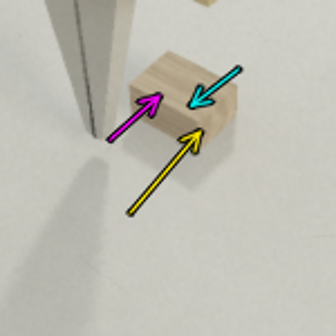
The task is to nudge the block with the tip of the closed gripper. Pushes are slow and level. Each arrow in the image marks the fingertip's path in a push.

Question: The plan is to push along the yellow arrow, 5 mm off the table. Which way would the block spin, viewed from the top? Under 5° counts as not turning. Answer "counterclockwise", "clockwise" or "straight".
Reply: counterclockwise
